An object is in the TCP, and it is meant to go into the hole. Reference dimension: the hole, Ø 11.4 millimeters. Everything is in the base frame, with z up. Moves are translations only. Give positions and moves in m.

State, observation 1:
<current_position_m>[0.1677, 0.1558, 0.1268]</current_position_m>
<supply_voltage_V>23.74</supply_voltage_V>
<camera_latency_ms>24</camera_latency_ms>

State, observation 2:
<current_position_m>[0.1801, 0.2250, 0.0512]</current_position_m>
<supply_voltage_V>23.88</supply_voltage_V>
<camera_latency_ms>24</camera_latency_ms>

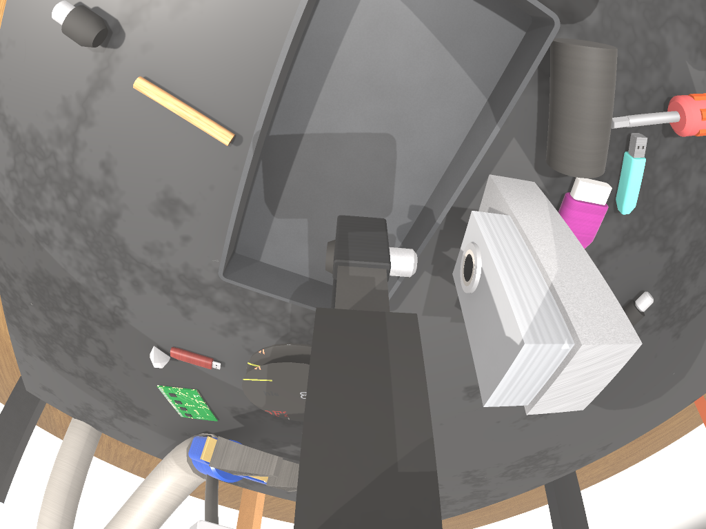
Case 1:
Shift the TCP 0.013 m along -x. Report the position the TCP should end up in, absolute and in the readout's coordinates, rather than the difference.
[0.1671, 0.2250, 0.0512]
